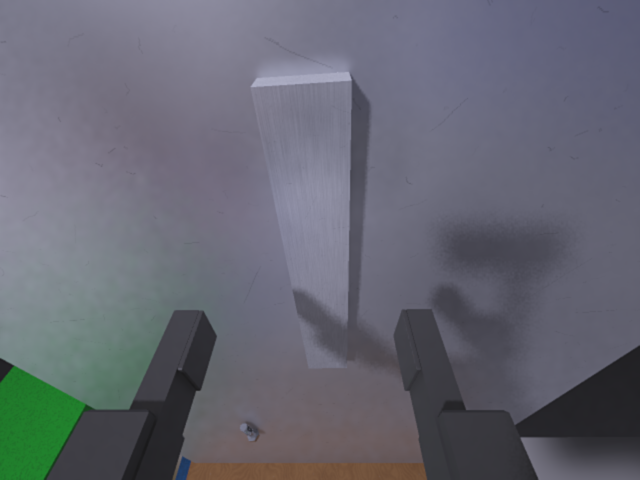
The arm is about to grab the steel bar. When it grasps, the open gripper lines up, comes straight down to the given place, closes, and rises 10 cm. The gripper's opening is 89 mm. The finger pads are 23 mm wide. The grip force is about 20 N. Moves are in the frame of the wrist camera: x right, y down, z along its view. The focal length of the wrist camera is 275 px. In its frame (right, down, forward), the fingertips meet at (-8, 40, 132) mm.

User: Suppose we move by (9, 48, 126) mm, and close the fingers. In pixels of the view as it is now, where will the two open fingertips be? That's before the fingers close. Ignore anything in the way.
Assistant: (274, 333) and (369, 333)

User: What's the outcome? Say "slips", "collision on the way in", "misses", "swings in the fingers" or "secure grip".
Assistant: swings in the fingers

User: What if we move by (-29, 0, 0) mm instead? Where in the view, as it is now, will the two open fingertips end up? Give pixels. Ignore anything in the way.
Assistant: (151, 323) and (337, 322)

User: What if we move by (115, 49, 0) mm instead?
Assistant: (451, 425) and (639, 425)

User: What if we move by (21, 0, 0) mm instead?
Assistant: (255, 323) and (441, 322)

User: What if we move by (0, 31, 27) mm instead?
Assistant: (229, 362) and (383, 362)
